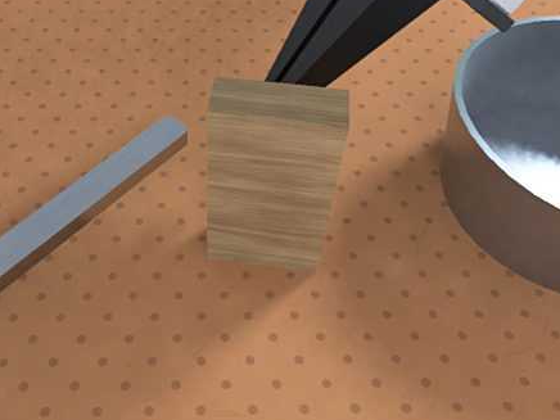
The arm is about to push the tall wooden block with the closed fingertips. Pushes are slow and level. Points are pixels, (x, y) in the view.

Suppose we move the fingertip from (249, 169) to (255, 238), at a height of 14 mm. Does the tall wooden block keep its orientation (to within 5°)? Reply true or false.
false
